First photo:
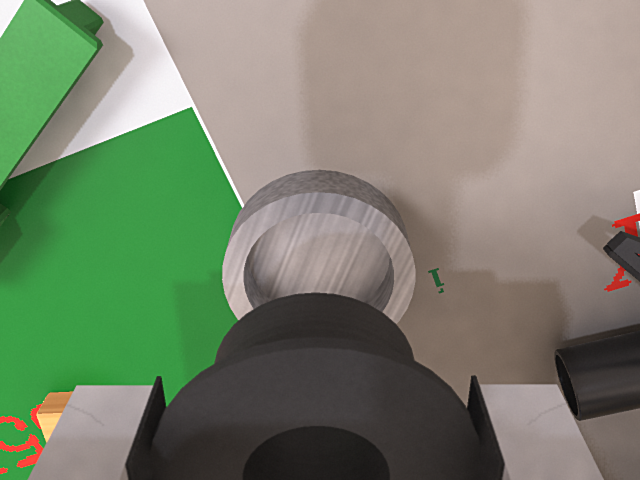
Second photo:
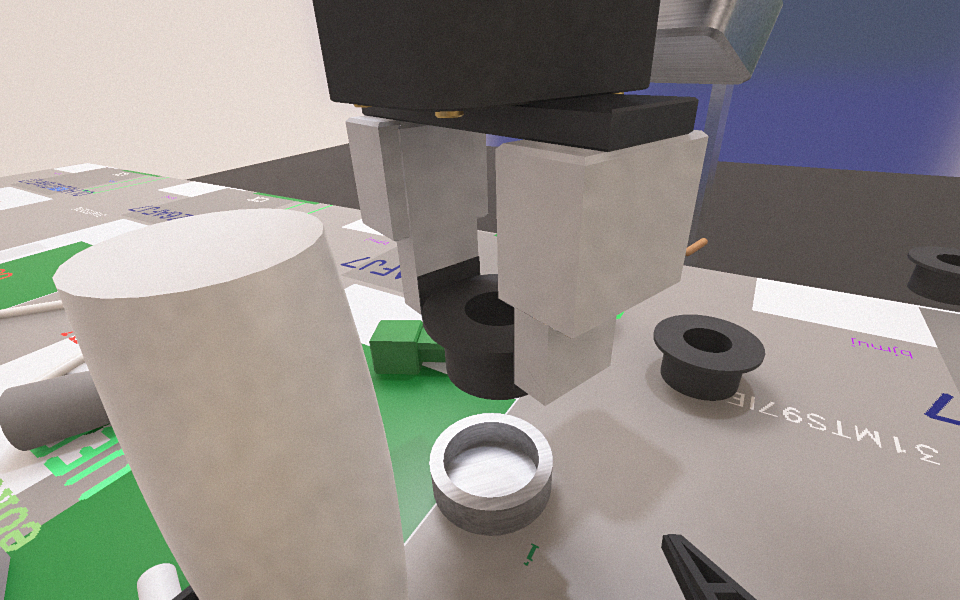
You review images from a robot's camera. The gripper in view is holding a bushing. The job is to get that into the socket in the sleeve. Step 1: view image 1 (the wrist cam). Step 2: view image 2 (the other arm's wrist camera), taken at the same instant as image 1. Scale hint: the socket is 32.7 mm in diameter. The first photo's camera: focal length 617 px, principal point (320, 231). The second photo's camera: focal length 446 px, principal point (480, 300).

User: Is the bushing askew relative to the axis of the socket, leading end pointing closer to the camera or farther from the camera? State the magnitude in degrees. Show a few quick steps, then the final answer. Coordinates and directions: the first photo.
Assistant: Leading end at (314, 377)
10 mm back along its center line: (315, 423)
If it were straight, that would be at (313, 423)
The difference has a component of 0.0 px farther from the camera
At about 5.07 px/mm, that's 0.0 / 5.07 = 0.0 mm
Its rear end leans asin(0.0 / 10) = 0° that way
So: 0 degrees
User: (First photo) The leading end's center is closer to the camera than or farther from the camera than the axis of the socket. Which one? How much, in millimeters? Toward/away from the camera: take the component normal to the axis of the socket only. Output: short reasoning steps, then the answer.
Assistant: The first photo: leading end at (314, 377), socket at (318, 280)
The second photo: leading end at (498, 364), socket at (490, 456)
Let g be the gap along the axis, d the offset away from the first photo's camera, and s the offset to the right in the first photo
s ≈ -0.4 mm
In the first photo it looks 15.5 mm out along the axis: 0.53 g + 0.85 d = 15.5
In the second photo it looks 26.7 mm out along the axis: 0.67 g - 0.44 d - 0.6 s = 26.7
Solving: g = 36.5 mm, d = -4.5 mm
So: 4.5 mm closer
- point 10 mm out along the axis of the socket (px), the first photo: (318, 307)
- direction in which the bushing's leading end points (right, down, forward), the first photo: [-0.02, -0.46, 0.89]
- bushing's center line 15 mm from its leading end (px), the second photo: (498, 323)
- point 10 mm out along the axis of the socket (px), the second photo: (490, 434)
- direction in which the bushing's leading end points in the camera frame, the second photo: [0.02, 0.87, 0.49]
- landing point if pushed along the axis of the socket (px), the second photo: (500, 448)
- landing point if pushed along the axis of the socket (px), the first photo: (317, 262)
